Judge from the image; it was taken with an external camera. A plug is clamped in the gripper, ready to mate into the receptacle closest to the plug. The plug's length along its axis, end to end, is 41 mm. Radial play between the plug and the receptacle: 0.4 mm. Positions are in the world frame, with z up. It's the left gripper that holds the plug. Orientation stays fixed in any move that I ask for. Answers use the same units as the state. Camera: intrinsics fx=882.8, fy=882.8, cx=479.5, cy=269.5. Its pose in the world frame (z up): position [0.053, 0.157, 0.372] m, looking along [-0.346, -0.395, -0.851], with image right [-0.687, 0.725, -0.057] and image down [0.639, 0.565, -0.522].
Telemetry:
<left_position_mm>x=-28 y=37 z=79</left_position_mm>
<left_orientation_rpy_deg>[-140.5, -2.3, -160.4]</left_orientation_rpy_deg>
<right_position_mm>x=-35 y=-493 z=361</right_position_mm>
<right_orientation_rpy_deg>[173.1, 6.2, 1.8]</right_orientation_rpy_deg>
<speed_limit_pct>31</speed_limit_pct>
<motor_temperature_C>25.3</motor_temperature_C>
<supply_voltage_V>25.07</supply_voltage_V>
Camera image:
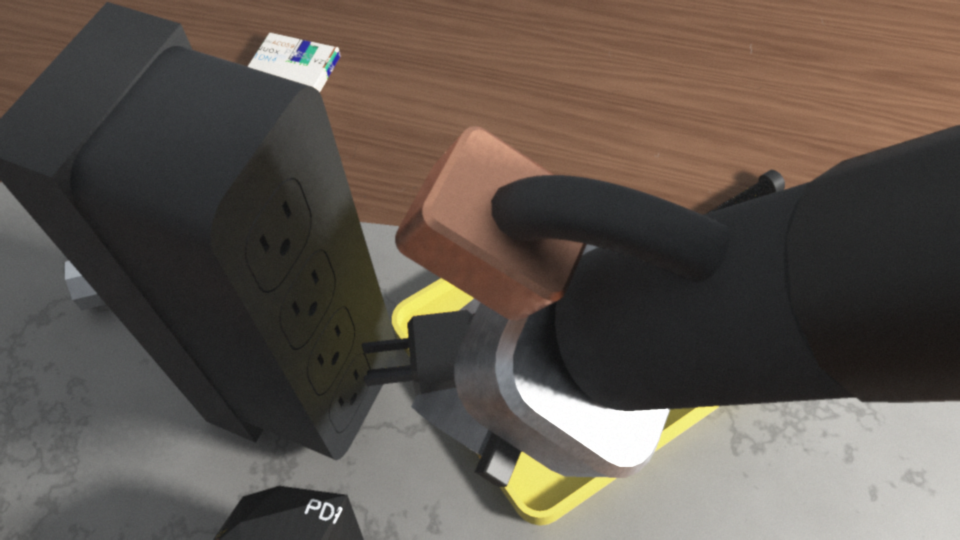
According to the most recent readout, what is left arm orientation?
[-140.5, -2.3, -160.4]
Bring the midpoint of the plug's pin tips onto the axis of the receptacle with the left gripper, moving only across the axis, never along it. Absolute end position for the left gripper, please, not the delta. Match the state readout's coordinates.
x=-30 y=36 z=79
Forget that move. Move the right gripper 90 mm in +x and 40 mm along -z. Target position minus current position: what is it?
x=90 y=0 z=-40
